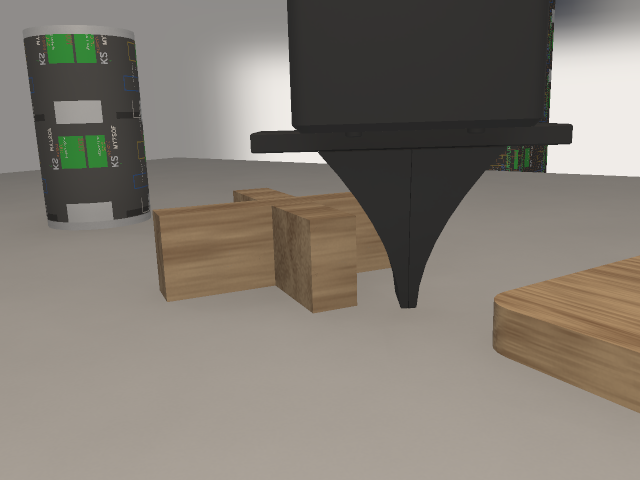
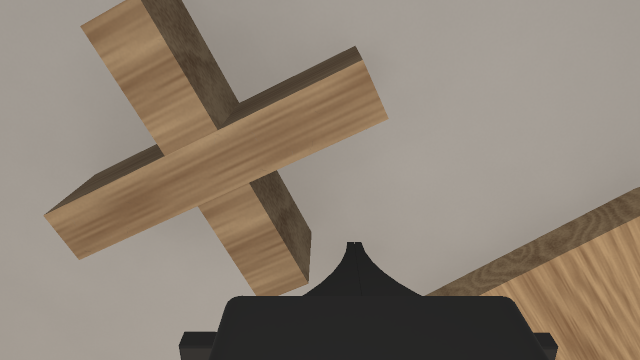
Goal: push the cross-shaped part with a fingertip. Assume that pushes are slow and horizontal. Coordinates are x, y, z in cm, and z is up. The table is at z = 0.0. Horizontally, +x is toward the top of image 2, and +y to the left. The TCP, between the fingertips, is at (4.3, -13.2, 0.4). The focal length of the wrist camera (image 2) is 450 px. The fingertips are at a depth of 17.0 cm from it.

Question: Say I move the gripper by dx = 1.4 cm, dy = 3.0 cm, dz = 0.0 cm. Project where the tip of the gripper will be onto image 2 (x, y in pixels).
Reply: (271, 225)

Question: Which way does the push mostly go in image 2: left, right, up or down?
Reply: left

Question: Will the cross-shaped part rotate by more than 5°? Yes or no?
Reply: Yes
